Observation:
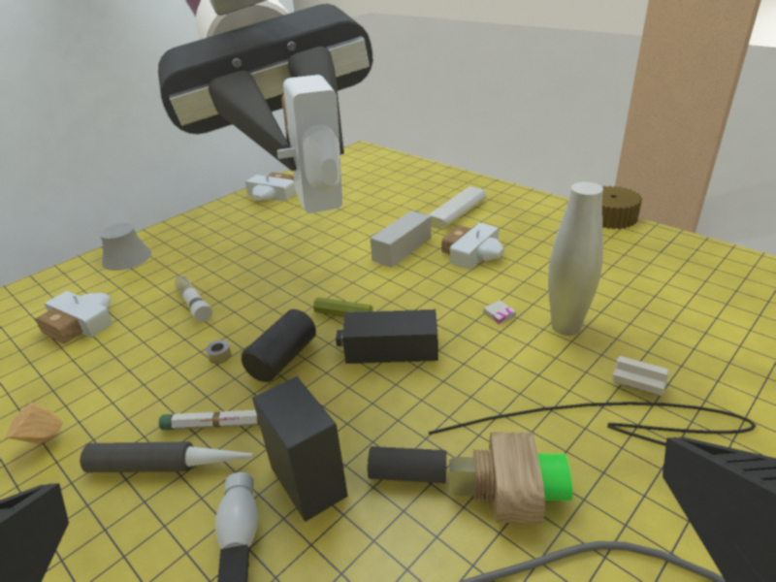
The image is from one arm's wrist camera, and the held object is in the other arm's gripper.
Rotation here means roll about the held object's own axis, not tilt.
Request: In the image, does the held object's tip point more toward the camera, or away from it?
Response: toward
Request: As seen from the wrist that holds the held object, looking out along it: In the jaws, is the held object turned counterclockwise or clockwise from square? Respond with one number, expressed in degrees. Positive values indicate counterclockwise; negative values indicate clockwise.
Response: 10.7
